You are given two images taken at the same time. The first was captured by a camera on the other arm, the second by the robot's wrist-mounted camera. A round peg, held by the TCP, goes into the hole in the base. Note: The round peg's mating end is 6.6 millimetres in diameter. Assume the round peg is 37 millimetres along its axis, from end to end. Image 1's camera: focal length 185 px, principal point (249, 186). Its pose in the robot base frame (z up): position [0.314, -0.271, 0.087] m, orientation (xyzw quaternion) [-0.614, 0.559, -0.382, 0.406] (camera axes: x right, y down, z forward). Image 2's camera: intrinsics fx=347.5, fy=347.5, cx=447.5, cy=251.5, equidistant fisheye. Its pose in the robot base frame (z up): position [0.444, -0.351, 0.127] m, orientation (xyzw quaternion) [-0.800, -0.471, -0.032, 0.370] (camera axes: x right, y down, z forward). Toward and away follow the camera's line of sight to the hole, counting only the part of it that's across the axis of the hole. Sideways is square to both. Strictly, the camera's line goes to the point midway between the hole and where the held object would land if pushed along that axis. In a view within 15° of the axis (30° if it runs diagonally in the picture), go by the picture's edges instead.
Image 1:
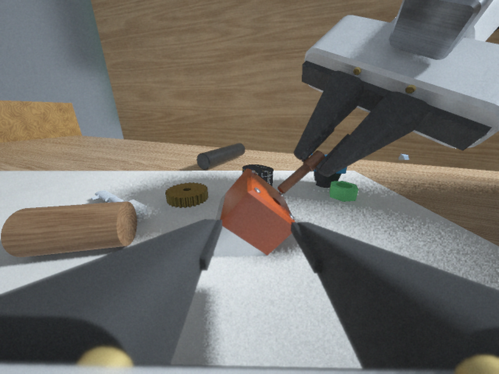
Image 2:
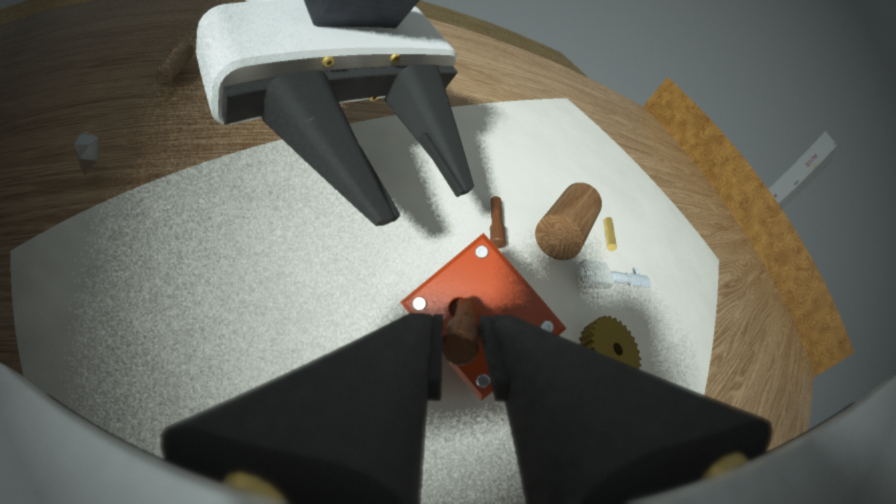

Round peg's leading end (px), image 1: (279, 191)
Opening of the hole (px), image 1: (276, 201)
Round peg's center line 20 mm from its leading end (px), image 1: (302, 171)
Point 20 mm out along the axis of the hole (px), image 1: (298, 179)
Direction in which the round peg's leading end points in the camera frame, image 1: [-0.76, 0.65, -0.01]
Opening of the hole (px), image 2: (459, 308)
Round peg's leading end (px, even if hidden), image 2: (467, 306)
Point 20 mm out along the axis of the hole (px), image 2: (453, 304)
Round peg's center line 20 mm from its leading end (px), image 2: (464, 325)
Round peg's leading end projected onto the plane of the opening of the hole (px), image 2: (468, 307)
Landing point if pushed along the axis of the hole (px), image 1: (273, 197)
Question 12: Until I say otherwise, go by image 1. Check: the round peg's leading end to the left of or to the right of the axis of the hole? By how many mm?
3.3 mm left
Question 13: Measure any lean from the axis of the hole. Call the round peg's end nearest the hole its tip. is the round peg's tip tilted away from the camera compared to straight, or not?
no
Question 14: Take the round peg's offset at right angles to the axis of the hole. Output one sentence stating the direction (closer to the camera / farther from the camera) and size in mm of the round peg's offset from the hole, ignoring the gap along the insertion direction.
The round peg is 0.7 mm farther from the camera.
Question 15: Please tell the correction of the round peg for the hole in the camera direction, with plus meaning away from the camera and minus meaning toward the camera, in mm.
-0.7 mm
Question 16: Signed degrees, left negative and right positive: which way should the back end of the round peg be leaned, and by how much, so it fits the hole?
-5°
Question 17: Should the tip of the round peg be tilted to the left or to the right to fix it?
The tip should be tilted to the right.
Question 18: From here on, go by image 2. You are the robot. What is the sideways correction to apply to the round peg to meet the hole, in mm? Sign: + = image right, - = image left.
-3.3 mm
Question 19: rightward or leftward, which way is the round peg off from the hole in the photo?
rightward
